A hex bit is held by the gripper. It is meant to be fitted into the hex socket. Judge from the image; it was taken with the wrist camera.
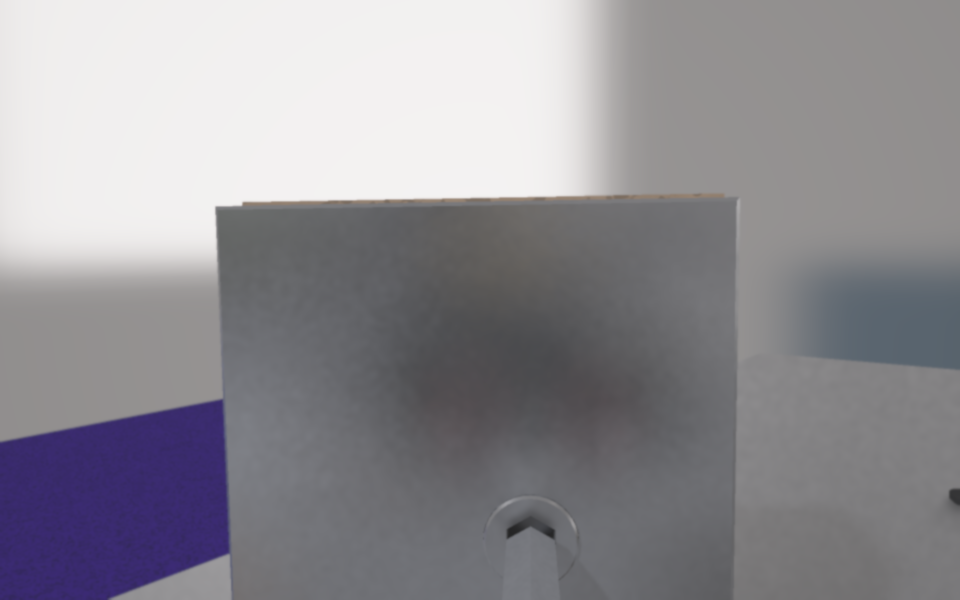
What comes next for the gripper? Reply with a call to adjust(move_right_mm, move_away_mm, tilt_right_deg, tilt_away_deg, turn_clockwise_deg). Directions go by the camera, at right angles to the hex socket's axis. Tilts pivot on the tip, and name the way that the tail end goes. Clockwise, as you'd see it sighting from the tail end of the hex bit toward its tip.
adjust(0.0, 0.0, 0, 0, 0)
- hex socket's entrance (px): (530, 543)
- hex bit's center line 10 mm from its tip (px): (530, 582)
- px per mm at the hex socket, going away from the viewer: 6.0
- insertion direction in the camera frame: [0.07, -0.08, 0.99]
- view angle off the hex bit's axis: 24°
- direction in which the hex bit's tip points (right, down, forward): [0.07, -0.08, 0.99]
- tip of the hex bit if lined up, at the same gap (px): (530, 551)
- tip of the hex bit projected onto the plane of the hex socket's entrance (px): (530, 543)
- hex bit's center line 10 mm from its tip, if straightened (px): (530, 582)
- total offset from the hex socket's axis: 0.0 mm
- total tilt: 0°
